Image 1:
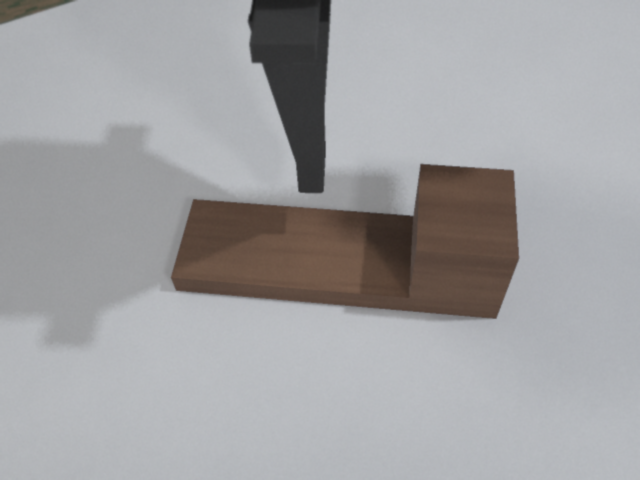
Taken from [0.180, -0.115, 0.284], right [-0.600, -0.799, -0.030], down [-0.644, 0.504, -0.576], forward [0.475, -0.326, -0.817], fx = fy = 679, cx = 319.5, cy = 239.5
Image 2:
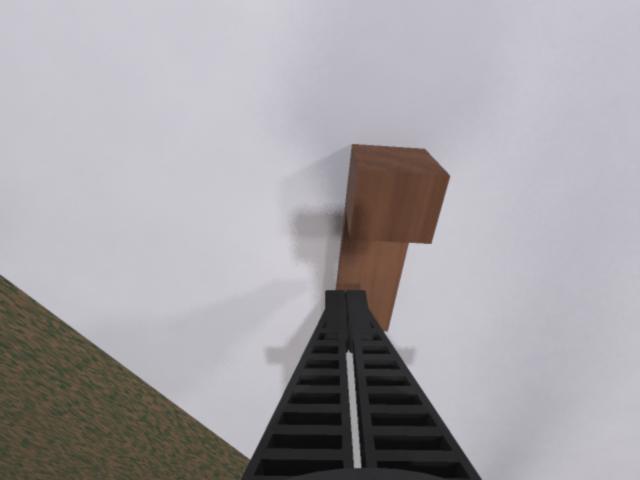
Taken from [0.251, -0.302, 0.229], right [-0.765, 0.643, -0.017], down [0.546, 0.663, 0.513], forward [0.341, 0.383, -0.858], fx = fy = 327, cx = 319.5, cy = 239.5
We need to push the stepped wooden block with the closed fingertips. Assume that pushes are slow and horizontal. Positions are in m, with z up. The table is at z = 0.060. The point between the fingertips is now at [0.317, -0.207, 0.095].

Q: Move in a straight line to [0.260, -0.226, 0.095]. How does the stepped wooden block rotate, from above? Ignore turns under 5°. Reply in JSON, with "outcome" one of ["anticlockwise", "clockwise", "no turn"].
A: {"outcome": "no turn"}

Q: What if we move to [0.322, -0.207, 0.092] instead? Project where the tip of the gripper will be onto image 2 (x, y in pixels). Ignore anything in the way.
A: [338, 297]

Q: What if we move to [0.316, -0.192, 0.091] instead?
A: [361, 307]

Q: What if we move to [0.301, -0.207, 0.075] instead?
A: [365, 259]
